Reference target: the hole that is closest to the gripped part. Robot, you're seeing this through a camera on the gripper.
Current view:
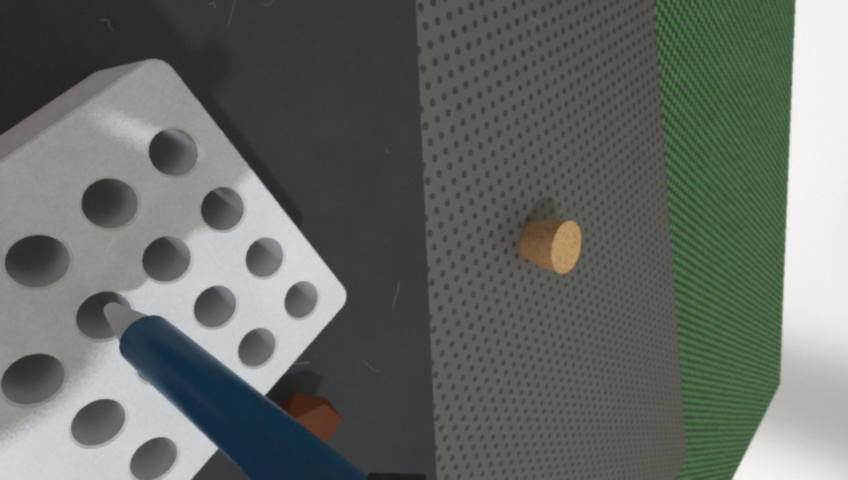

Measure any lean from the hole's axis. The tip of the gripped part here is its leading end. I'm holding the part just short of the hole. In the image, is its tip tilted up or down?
Up
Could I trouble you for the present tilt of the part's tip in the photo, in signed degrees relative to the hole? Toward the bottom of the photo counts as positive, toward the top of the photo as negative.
-9.4°
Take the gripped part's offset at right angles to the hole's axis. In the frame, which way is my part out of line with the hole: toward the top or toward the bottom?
top
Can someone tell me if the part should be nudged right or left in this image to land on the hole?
It should be nudged right.
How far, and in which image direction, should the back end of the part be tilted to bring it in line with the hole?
7.3° to the left
